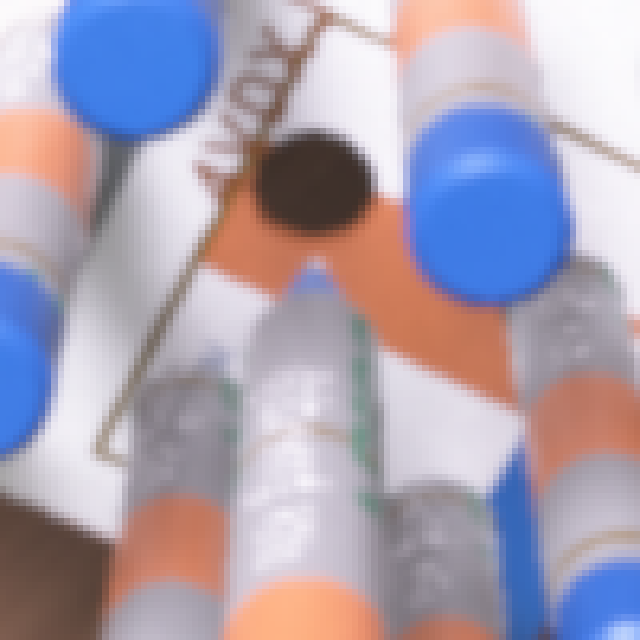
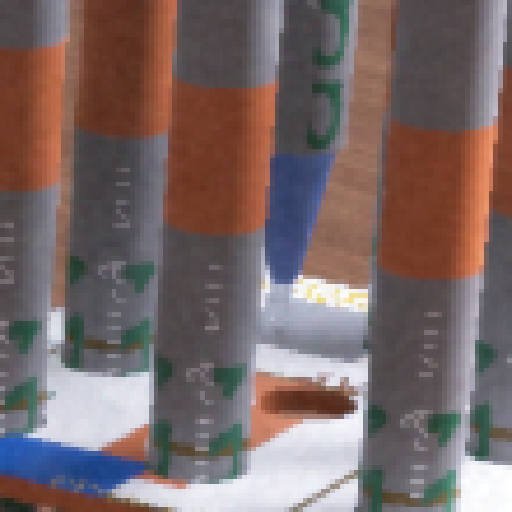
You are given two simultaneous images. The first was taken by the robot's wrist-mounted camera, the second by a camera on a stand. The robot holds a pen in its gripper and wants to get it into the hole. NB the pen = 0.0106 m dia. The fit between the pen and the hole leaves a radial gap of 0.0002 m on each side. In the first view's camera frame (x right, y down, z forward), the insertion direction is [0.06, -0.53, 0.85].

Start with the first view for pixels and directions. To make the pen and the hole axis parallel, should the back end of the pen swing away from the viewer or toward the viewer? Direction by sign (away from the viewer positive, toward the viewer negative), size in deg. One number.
1
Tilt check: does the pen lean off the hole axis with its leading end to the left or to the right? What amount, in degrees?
0°
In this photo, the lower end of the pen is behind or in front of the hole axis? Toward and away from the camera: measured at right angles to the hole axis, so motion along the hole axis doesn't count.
Behind
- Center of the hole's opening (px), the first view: (315, 188)
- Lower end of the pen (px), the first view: (314, 264)
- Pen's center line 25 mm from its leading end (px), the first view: (312, 379)
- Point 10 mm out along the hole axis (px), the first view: (315, 229)
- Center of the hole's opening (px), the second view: (307, 404)
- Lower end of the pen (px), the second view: (278, 324)
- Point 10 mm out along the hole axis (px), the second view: (314, 314)
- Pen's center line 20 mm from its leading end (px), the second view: (295, 141)
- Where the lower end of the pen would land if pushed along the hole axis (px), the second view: (273, 402)
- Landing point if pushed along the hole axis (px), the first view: (314, 228)
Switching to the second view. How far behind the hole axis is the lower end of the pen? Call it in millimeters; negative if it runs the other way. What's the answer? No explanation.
0.0
